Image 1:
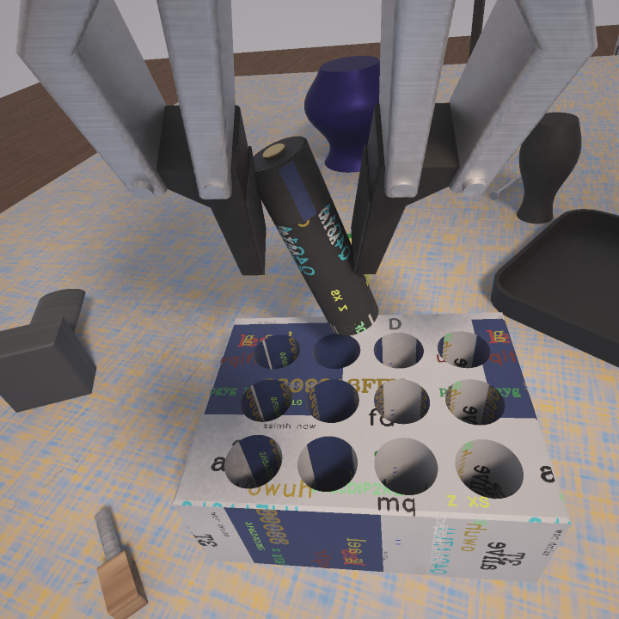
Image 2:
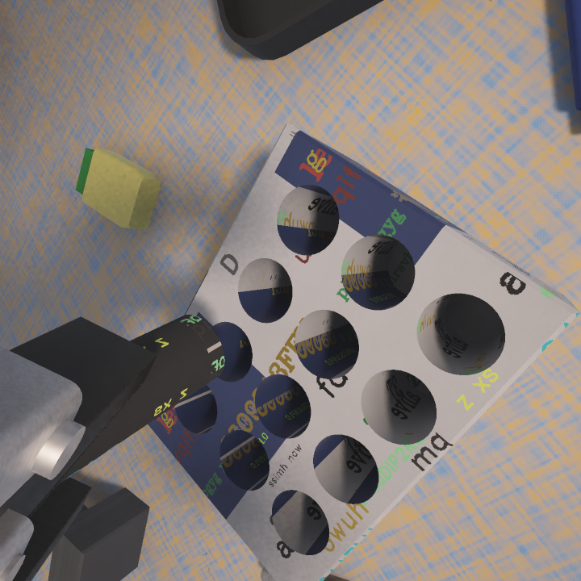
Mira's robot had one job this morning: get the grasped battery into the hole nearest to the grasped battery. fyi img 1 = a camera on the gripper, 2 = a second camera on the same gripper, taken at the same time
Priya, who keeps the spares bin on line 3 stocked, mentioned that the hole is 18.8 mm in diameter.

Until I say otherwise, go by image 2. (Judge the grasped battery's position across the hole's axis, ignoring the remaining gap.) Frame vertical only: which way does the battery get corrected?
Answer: Toward the bottom

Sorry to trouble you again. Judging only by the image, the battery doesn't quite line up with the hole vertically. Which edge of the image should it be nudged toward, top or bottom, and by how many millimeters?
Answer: Bottom, 3.6 mm

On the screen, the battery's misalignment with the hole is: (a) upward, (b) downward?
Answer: (a) upward

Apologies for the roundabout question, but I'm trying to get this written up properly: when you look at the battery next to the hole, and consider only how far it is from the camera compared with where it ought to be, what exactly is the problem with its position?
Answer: It's too close to the camera

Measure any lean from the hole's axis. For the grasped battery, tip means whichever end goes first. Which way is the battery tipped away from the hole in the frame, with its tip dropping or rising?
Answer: rising

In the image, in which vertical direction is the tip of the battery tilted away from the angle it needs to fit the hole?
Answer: Up

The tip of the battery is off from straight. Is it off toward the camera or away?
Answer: toward
